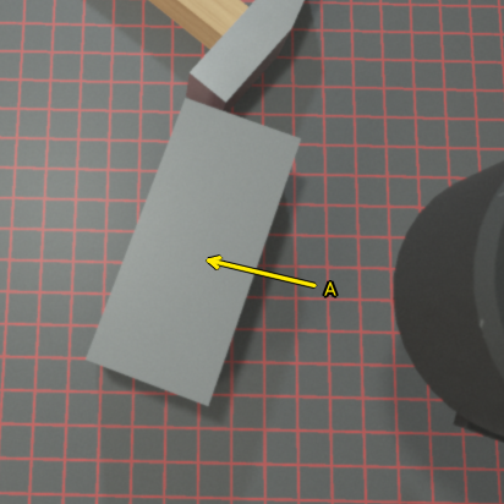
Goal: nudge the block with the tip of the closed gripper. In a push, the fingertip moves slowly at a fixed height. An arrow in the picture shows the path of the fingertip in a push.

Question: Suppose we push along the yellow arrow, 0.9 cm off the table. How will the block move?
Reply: It slides along with almost no turn.
